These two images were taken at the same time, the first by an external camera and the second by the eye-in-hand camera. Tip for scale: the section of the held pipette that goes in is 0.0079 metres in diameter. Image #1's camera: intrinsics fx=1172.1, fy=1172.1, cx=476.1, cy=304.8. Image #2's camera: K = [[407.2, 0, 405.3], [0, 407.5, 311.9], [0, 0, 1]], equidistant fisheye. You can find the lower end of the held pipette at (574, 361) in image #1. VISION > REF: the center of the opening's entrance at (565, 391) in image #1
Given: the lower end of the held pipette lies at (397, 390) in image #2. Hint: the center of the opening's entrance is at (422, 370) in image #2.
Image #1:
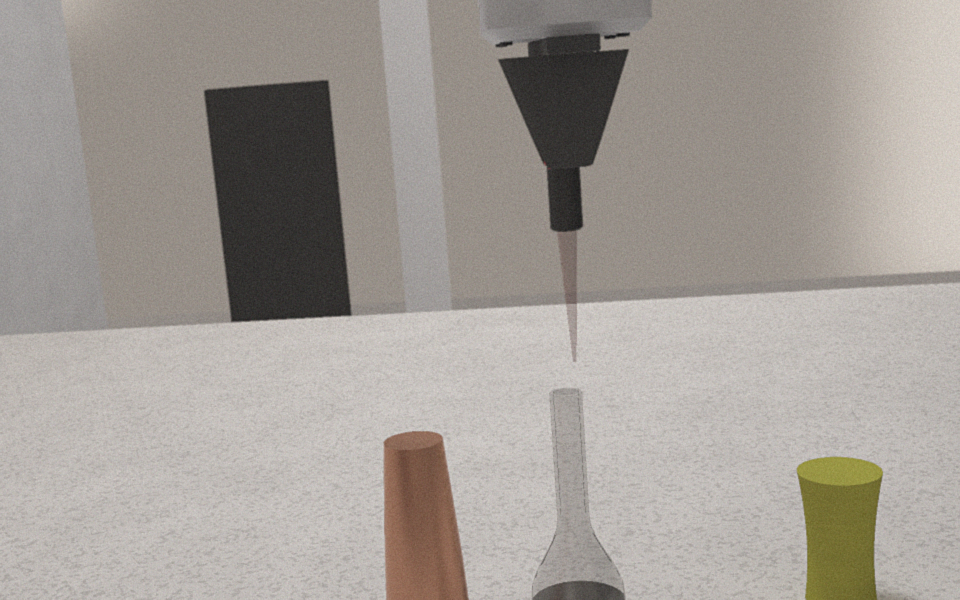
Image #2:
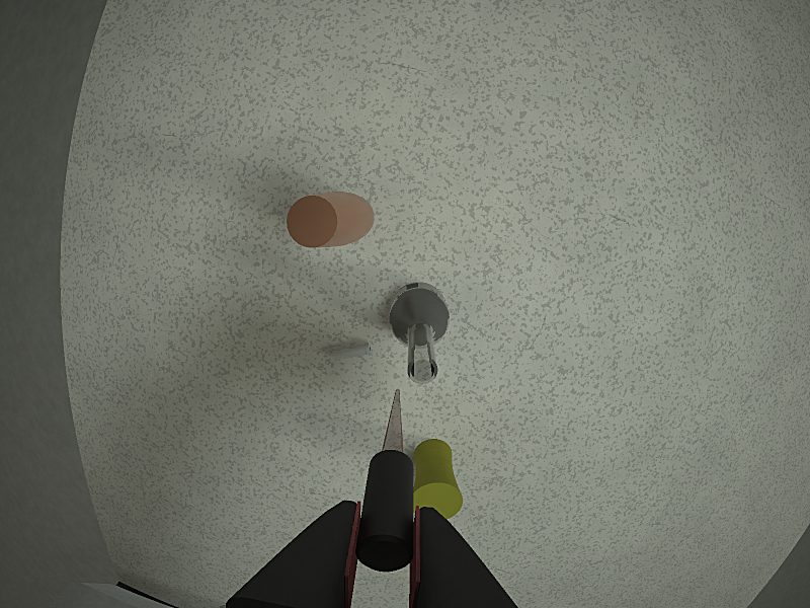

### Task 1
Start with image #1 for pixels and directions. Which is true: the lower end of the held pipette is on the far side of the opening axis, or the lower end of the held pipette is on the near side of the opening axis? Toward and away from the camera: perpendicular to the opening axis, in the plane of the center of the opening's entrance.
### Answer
Near side
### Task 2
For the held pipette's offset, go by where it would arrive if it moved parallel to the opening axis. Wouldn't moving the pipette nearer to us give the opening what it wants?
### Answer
No
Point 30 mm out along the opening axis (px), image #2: (424, 400)
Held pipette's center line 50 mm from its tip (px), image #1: (567, 240)
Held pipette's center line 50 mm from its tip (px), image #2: (392, 457)
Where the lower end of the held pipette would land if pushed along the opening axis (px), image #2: (398, 376)
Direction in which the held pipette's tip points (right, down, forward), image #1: [0.07, 0.98, 0.20]
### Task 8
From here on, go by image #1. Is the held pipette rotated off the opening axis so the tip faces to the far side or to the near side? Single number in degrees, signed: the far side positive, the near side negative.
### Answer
0
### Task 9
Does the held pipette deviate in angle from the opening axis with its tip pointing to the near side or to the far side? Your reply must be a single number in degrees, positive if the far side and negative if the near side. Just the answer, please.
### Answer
0
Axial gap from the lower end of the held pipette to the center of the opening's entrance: 16 mm
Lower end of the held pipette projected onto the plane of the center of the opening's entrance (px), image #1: (576, 398)
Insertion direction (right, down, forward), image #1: [0.07, 0.98, 0.20]
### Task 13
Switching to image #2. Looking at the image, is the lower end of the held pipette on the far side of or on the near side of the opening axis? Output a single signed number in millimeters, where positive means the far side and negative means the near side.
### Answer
3
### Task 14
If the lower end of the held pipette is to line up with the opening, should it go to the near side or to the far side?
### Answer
Near side
